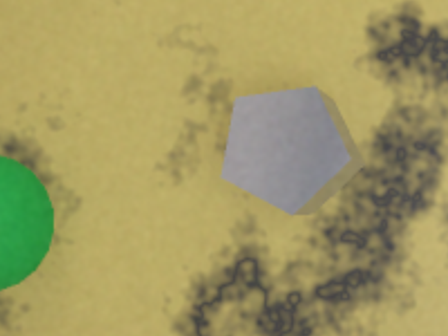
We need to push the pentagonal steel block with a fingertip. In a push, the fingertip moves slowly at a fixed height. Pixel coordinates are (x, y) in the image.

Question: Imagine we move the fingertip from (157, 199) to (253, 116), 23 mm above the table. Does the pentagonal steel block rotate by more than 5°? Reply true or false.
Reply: true
